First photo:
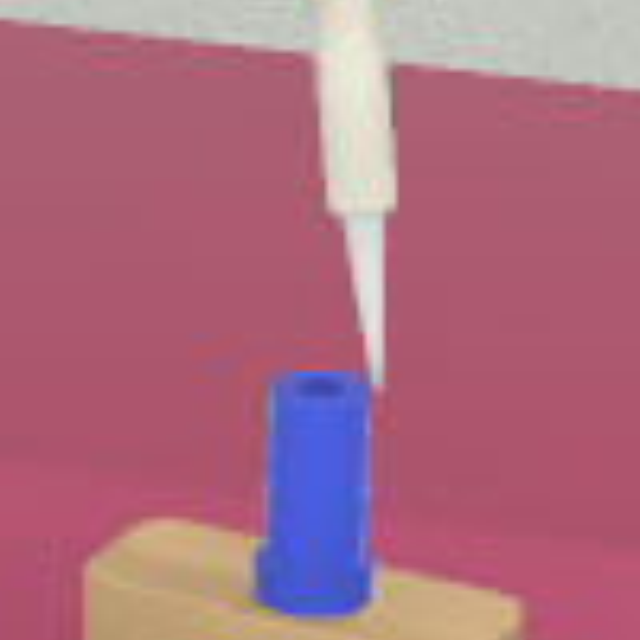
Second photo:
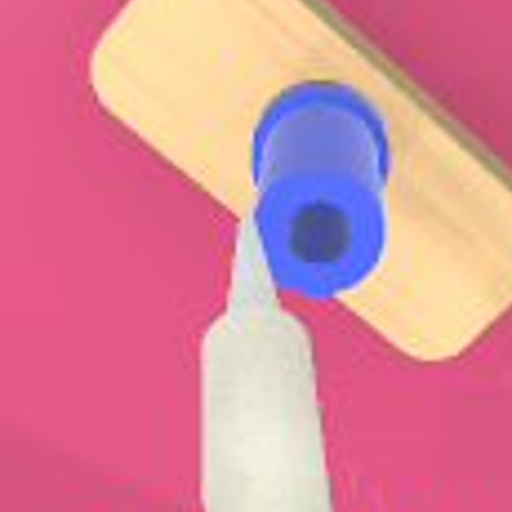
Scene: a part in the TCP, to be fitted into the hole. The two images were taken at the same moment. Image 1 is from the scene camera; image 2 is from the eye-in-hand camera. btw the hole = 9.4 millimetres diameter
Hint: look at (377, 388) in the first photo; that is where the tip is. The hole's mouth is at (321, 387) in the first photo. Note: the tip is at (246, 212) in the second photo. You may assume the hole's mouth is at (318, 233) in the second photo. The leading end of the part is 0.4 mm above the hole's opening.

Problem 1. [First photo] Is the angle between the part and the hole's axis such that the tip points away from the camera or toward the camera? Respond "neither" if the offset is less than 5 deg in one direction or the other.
toward
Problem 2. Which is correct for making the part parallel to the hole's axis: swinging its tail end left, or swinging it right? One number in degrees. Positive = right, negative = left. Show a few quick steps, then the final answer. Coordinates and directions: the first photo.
Tip at (377, 388)
50 mm back along its center line: (356, 125)
If it were straight, that would be at (390, 133)
The difference has a component of 34.5 px left
At about 5.45 px/mm, that's 34.5 / 5.45 = 6.3 mm
Its tail end leans asin(6.3 / 50) = 7° that way, so its tip points right
Final answer: +7
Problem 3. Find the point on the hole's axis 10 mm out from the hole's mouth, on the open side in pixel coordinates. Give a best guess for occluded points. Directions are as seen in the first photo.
(323, 338)
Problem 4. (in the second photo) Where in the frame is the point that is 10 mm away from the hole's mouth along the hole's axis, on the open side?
(318, 258)
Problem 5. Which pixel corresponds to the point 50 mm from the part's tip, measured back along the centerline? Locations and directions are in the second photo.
(261, 426)
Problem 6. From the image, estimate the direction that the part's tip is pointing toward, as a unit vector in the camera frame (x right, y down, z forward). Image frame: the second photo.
[-0.10, -0.59, 0.80]
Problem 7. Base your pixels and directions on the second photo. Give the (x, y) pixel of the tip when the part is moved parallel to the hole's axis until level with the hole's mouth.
(246, 211)
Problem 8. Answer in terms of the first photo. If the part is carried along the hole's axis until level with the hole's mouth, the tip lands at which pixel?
(377, 390)
